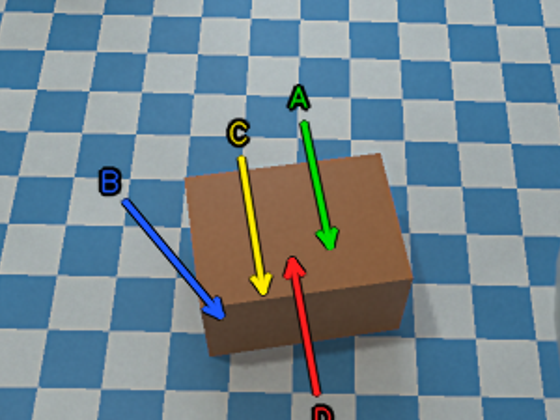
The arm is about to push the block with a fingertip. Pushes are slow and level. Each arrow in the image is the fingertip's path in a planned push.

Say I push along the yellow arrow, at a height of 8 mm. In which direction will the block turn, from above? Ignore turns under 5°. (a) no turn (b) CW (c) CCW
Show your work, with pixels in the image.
The push goes from (241, 158) to (263, 291).
In the image, it goes mostly down.
The center of mass is at (294, 255). Projected to the push's height, it's at (294, 271).
The push's line passes left of the center of mass.
Pushing down, left of the center of mass, turns it counterclockwise.
Answer: c
